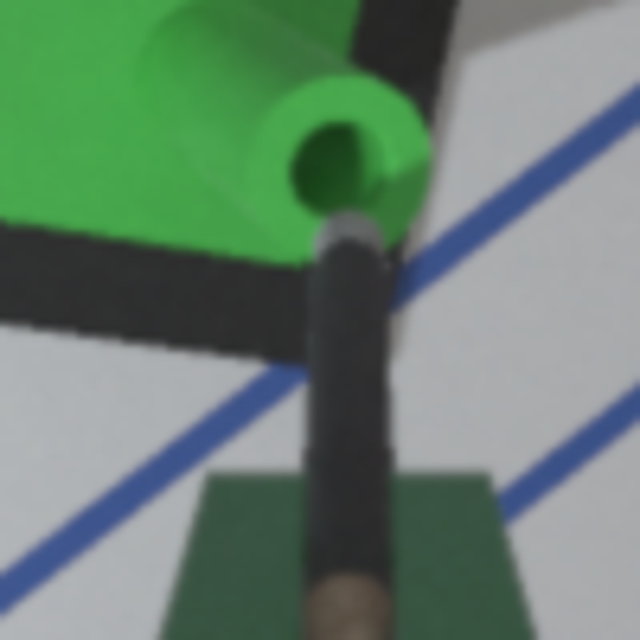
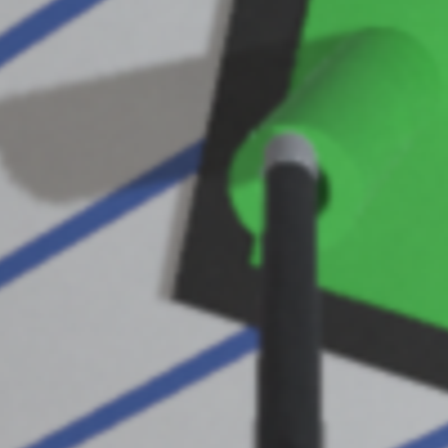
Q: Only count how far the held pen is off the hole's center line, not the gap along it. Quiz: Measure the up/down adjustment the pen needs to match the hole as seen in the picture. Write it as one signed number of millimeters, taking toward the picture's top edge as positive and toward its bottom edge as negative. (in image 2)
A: -6.6 mm

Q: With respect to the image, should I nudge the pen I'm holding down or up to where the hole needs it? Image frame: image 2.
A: down

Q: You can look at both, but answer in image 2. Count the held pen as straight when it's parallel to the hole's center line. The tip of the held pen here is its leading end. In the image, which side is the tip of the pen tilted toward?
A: Left
